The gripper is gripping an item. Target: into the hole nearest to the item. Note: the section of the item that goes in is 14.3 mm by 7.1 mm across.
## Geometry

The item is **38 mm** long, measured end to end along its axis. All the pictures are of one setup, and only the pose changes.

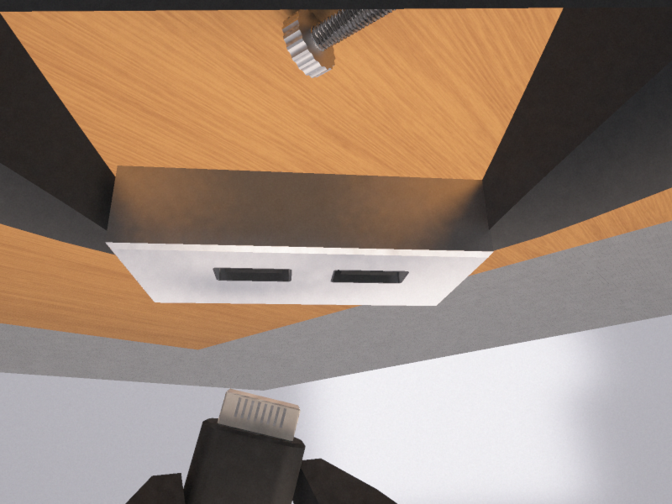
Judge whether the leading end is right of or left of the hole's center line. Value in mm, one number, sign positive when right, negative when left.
3.0
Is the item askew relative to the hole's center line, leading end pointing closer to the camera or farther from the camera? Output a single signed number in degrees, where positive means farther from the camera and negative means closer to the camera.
-11
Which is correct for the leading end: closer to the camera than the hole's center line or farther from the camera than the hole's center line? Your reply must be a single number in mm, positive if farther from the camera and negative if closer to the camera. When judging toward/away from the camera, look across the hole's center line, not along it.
4.6
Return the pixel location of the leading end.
[264, 398]
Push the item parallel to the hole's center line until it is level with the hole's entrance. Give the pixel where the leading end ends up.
[267, 282]
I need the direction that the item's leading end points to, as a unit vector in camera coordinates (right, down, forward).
[0.24, -0.95, 0.20]
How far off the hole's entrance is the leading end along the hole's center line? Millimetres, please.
23.5 mm

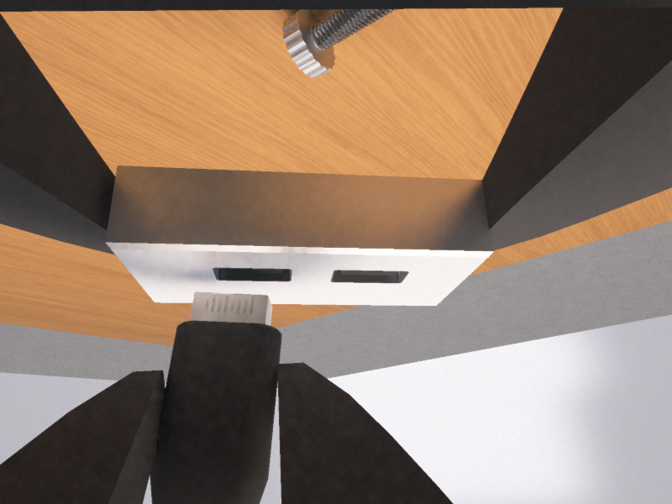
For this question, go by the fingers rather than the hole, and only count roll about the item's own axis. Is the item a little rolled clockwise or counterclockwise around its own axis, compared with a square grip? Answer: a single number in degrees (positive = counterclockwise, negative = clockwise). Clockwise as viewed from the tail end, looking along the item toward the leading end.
6
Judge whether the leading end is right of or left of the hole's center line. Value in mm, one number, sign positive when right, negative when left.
-3.4
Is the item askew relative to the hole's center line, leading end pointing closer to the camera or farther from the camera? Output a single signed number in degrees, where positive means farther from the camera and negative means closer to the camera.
3
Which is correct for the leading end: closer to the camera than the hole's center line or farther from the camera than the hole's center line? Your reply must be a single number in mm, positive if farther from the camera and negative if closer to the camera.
1.2
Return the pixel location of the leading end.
[234, 299]
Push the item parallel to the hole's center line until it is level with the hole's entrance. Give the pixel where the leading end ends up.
[235, 275]
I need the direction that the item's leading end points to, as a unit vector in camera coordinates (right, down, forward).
[0.05, -0.90, 0.42]
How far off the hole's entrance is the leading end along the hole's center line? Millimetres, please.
4.8 mm
